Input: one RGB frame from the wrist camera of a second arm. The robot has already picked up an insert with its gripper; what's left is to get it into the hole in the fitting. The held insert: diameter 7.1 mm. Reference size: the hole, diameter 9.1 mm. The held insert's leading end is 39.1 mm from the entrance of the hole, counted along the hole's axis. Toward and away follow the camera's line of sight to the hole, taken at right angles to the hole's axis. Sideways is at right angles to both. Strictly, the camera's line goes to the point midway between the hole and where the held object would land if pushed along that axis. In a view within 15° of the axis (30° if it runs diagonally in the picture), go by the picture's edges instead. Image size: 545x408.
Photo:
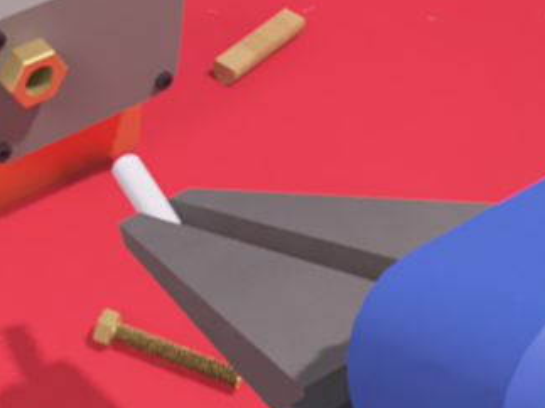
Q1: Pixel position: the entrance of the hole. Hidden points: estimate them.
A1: (39, 80)

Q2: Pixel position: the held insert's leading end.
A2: (125, 166)

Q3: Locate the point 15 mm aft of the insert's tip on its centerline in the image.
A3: (153, 208)

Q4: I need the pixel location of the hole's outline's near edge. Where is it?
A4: (31, 72)

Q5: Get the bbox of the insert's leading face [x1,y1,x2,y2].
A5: [112, 155, 139, 177]

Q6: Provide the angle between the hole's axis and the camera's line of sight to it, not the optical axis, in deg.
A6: 49 degrees

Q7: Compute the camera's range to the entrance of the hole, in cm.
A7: 30.5 cm

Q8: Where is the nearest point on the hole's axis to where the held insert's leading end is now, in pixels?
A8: (125, 169)

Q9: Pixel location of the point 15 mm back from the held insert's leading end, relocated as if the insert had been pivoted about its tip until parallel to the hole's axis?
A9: (162, 204)

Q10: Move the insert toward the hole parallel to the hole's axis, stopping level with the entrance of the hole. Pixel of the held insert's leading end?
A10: (40, 77)

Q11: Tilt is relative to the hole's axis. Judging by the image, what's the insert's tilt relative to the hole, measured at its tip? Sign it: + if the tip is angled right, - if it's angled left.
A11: 8°

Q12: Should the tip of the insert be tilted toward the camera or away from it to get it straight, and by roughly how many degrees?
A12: Toward the camera, 5°

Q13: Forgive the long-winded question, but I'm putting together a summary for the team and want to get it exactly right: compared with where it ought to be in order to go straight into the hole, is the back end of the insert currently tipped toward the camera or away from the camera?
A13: Toward

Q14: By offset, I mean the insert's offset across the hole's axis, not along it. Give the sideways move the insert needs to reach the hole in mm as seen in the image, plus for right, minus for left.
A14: -0.7 mm

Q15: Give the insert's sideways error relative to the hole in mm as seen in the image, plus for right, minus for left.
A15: +0.7 mm
